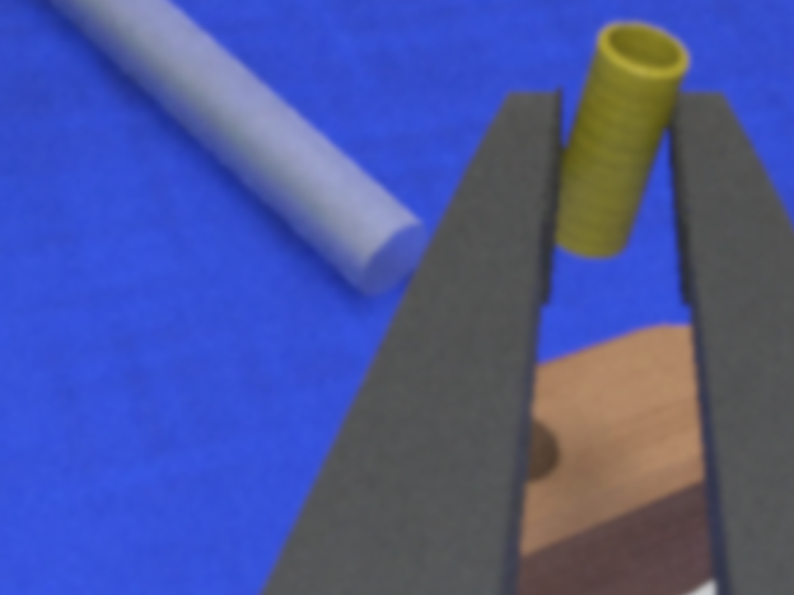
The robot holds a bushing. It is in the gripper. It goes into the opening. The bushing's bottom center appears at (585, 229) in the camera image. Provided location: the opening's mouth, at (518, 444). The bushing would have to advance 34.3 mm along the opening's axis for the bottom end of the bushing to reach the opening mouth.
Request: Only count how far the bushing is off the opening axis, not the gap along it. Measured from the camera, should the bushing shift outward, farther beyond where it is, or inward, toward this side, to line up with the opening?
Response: Outward

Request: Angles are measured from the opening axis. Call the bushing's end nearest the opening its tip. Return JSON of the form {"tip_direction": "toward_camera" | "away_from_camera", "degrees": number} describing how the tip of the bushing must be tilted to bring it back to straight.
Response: {"tip_direction": "away_from_camera", "degrees": 5}

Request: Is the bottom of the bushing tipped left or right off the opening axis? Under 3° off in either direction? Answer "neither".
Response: neither

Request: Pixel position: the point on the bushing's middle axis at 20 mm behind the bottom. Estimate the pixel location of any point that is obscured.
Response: (642, 52)

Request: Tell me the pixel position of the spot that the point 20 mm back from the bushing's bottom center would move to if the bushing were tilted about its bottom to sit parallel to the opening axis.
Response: (634, 61)

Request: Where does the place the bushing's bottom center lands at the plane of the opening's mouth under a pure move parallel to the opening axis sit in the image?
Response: (515, 474)
